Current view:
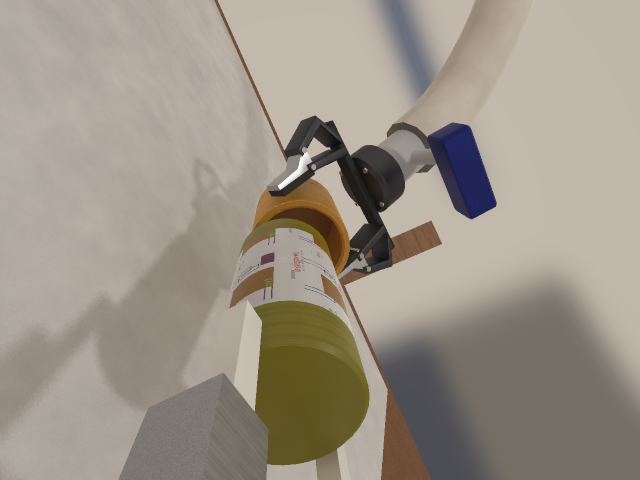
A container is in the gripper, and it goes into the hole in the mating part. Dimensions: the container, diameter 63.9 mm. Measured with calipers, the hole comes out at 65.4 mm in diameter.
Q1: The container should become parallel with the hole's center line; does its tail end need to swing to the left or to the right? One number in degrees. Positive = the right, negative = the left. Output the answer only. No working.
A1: 0
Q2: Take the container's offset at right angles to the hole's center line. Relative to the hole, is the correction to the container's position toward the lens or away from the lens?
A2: Away from the lens
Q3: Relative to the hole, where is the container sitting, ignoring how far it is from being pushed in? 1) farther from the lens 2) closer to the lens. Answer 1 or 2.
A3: 2
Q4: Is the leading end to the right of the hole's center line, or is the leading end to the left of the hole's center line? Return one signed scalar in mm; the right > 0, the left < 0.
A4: -12
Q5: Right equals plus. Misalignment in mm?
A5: -12 mm
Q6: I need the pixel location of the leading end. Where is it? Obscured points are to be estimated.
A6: [285, 259]
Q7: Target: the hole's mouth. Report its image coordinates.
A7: [300, 248]
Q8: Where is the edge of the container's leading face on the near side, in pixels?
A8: [282, 220]
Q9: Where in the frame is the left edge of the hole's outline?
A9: [257, 251]
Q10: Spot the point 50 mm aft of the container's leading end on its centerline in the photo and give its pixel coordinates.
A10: [285, 296]
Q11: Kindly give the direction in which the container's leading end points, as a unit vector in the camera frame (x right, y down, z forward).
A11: [-0.09, -0.38, 0.92]
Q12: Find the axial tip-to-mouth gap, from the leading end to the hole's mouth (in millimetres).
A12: 22 mm
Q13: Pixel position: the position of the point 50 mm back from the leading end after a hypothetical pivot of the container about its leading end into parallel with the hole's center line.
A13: [285, 296]
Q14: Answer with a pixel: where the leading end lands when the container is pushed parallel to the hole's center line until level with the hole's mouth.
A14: [284, 247]
